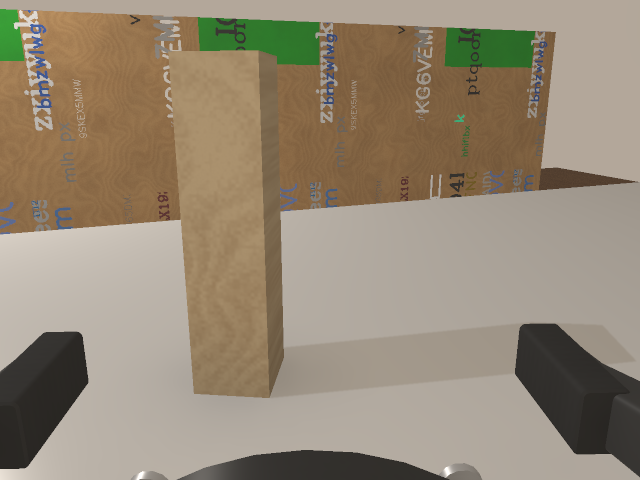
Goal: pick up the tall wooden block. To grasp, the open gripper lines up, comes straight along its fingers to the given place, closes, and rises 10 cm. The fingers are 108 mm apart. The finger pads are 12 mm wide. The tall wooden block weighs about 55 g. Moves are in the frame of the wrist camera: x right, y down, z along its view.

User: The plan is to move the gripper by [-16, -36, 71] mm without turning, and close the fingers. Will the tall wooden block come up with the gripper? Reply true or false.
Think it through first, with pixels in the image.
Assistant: Open fingertips: [125, 221] and [407, 218]
Their height above the table: 55 mm
Way in: clear.
The fingers overlap it by 36 mm from their tips.
Width at the pads: 27 mm
Once gripped, the pads press on it head-on.
Weight: about 55 g
Center of mass: [234, 227]
The pads can hold that.
Answer: true

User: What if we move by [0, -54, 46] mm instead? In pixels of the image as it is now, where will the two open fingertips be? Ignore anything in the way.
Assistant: [146, 164] and [467, 162]

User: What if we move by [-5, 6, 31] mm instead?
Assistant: [114, 355] and [464, 348]
